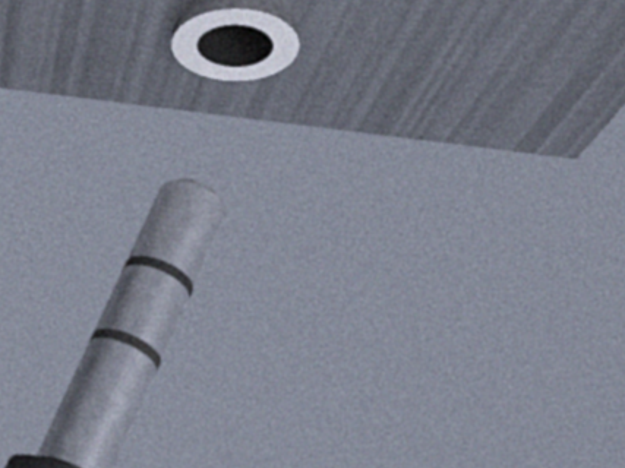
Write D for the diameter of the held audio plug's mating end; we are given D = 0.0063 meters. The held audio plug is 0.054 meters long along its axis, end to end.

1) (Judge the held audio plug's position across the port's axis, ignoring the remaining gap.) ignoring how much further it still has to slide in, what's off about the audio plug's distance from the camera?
it's too far

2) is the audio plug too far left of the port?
yes

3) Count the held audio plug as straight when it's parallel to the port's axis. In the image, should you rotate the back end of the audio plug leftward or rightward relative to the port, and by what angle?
Rightward, 18°

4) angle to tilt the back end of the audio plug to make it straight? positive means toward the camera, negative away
-3°

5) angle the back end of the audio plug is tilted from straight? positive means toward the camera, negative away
+3°

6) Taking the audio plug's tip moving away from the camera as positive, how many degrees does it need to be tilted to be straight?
-3°
